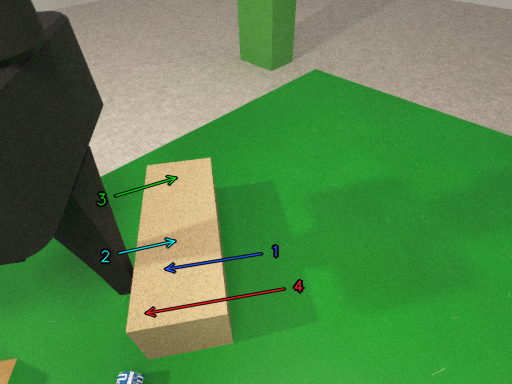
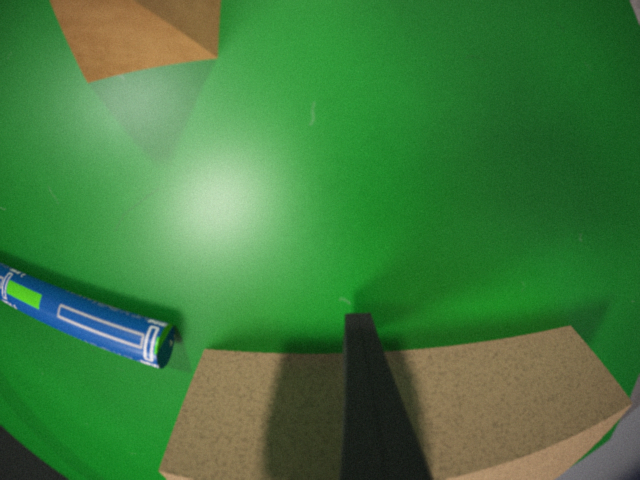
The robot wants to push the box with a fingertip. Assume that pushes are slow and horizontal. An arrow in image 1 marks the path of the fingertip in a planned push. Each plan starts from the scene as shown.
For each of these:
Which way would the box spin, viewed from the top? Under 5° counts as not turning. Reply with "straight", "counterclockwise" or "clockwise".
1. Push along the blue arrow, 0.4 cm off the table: clockwise
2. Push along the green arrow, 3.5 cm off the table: clockwise
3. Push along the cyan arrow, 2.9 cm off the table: straight
